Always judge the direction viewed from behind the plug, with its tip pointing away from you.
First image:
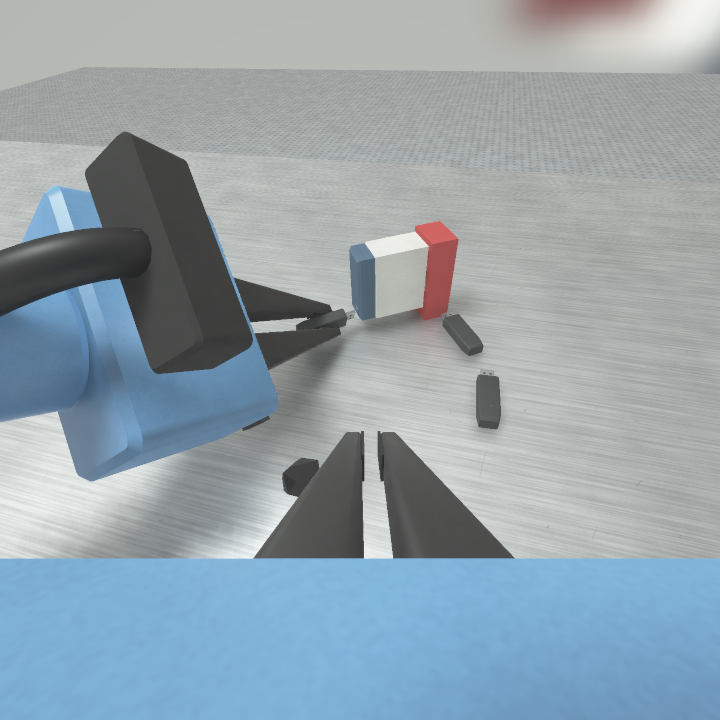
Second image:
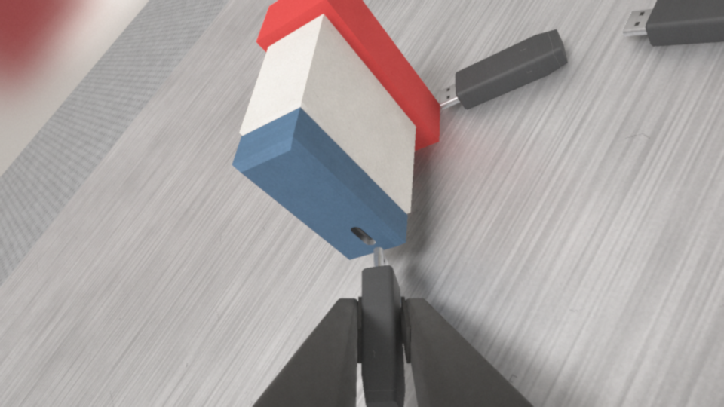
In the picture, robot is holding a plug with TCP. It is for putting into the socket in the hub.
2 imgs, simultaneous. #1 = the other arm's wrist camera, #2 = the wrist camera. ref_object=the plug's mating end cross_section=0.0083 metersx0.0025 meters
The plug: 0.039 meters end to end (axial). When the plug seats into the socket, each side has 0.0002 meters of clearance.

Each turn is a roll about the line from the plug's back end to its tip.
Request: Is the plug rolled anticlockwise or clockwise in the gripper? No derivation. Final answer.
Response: Anticlockwise
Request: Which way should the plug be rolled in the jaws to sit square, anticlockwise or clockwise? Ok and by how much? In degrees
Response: Clockwise, 13 degrees
